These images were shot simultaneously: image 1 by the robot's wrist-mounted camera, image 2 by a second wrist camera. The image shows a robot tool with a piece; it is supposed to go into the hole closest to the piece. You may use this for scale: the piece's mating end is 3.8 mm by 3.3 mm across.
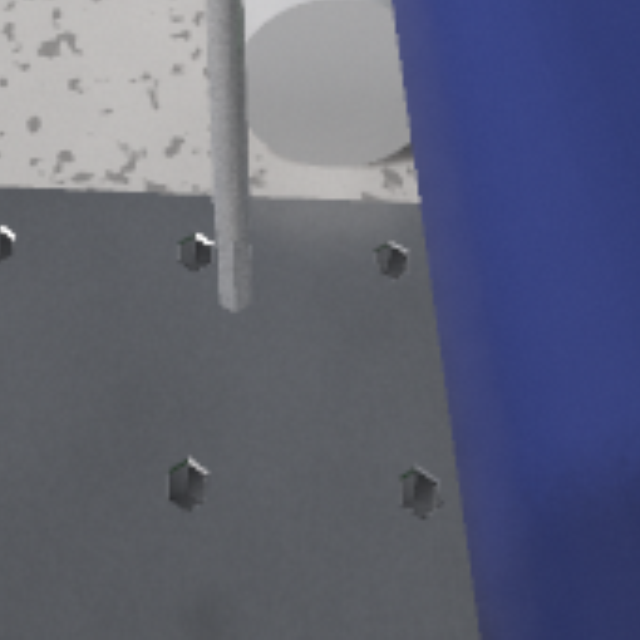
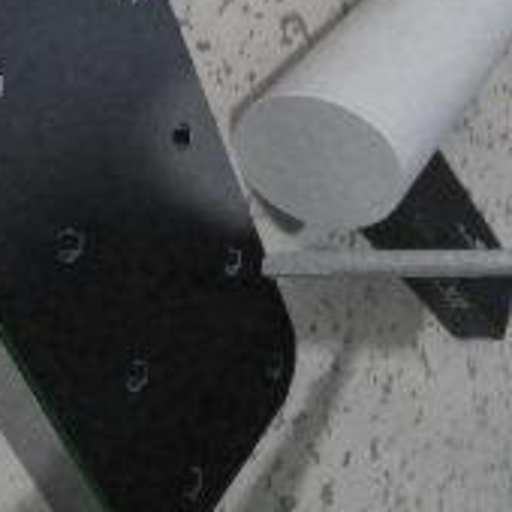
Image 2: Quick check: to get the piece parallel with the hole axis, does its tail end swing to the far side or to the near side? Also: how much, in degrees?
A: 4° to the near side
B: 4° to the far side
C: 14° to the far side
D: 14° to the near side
B

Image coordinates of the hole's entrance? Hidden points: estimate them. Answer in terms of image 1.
(187, 484)

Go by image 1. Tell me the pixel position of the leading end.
(235, 296)

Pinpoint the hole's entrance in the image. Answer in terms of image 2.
(70, 244)

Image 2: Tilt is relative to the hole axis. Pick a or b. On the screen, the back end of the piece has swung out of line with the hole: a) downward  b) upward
b

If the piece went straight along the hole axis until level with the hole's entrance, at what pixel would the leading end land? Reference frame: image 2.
(88, 256)

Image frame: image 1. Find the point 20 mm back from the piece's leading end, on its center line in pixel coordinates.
(229, 148)

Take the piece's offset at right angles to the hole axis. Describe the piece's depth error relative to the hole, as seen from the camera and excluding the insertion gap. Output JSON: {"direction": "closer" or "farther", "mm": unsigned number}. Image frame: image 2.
{"direction": "farther", "mm": 3.7}

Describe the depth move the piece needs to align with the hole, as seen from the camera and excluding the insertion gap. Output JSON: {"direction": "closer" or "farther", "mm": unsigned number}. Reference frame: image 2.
{"direction": "closer", "mm": 3.7}

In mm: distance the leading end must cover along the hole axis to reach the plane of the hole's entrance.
24.8 mm

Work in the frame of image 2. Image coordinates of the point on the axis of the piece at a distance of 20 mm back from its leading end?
(407, 263)

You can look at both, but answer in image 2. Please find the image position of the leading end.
(268, 265)

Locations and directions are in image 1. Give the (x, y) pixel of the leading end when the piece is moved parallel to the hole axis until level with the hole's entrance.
(220, 468)

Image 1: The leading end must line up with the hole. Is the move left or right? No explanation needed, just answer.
left

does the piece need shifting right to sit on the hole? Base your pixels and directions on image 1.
no
